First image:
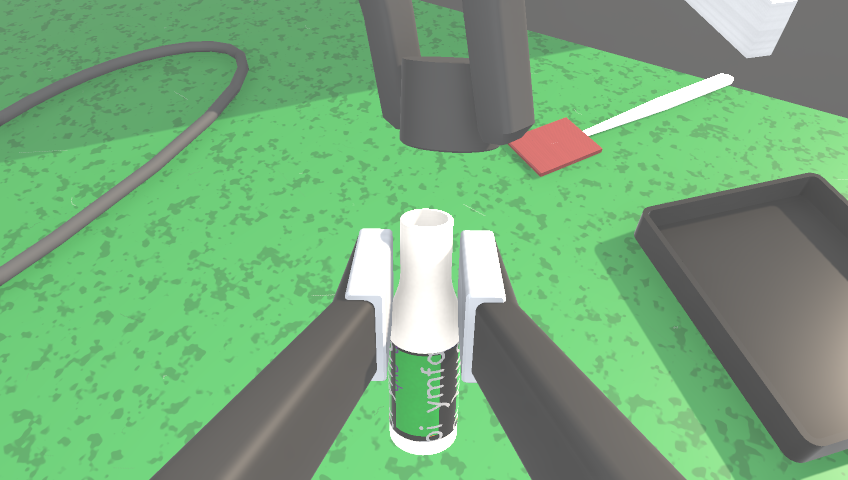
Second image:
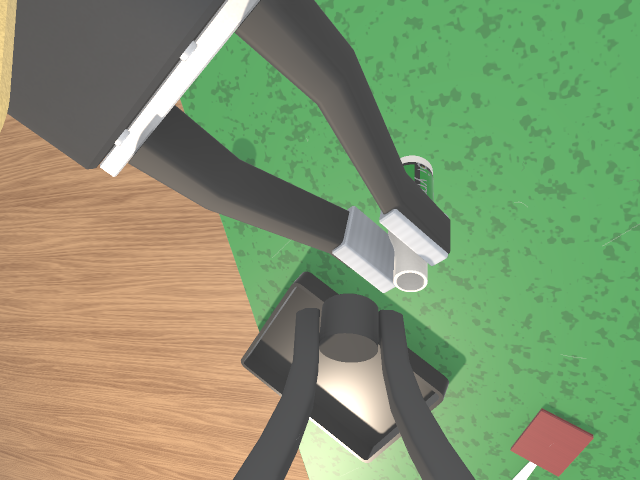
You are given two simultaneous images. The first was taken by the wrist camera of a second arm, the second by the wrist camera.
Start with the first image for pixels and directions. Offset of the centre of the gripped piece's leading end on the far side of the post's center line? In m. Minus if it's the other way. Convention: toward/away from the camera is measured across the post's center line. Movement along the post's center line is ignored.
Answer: -0.0205
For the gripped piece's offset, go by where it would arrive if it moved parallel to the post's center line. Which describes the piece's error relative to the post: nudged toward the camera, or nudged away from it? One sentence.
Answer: It's nudged toward the camera.
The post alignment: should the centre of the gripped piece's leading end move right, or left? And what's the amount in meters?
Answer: 0.0038 m left
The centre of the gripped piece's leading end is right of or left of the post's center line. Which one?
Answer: Right
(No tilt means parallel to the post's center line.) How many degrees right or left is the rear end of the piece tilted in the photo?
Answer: 2° right.
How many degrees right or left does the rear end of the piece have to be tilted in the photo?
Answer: 2° left.
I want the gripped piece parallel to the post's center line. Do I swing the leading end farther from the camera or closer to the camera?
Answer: Farther
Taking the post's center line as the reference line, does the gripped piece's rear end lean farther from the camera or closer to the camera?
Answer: Farther
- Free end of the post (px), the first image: x=426, y=218
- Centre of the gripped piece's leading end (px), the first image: x=450, y=142
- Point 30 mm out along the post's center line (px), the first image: x=429, y=64
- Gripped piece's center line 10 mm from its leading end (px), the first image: x=453, y=76
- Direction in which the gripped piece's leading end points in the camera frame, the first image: [-0.04, 0.94, 0.34]
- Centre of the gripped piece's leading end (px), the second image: x=350, y=308
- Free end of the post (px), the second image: x=410, y=281
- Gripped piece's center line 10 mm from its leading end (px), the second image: x=348, y=340
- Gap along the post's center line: 0.0212 m
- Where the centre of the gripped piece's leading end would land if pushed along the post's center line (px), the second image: x=356, y=253
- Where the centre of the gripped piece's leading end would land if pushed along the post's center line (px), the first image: x=446, y=264
